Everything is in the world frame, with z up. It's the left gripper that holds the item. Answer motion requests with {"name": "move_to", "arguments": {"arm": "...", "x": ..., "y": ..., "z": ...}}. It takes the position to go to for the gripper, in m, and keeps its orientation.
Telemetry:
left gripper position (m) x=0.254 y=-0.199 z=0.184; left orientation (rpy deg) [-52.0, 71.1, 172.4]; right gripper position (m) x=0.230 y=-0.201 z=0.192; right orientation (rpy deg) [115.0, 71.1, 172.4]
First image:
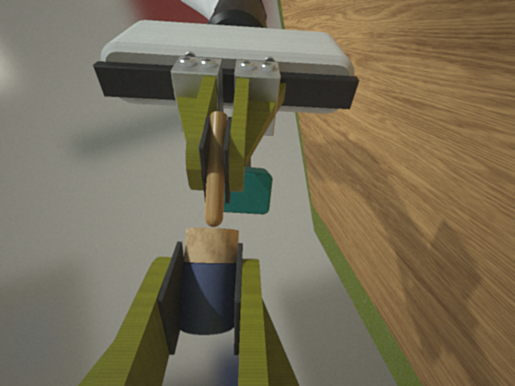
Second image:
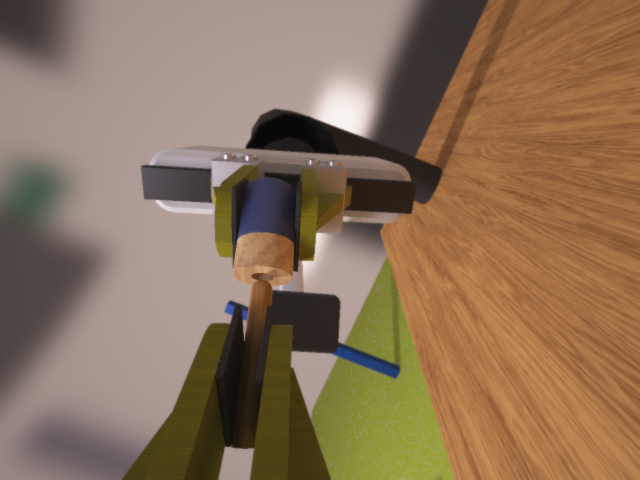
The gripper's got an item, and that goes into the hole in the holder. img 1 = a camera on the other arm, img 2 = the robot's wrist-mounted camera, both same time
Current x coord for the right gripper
0.230
